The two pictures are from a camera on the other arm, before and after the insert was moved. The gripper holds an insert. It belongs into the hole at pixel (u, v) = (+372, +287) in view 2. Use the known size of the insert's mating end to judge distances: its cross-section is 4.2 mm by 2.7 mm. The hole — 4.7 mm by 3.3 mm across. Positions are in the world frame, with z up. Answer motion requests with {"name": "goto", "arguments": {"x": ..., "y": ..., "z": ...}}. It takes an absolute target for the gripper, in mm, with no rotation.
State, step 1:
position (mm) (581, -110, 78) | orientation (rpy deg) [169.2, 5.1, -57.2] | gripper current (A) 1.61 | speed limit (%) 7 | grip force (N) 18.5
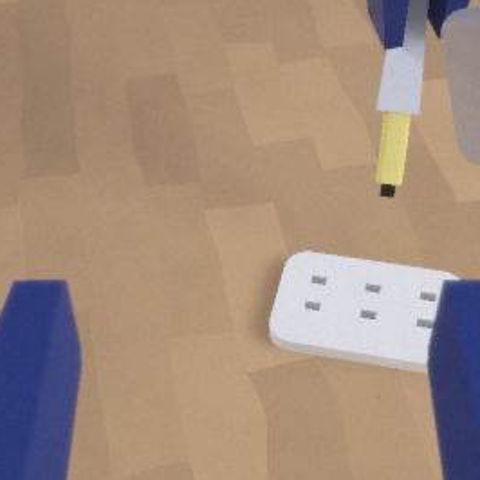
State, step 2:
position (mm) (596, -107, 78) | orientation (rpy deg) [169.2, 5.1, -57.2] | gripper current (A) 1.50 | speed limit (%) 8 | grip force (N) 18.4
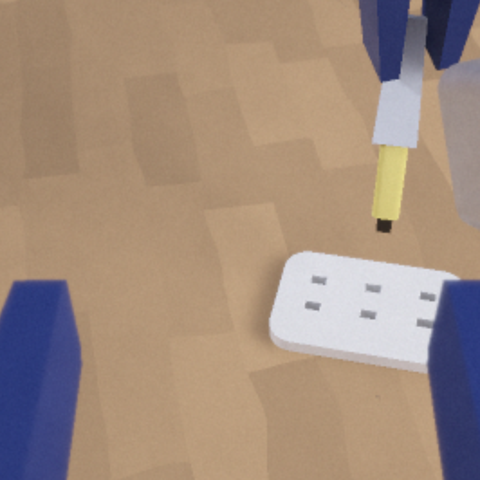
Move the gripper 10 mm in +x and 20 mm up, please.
{"name": "goto", "arguments": {"x": 606, "y": -107, "z": 98}}
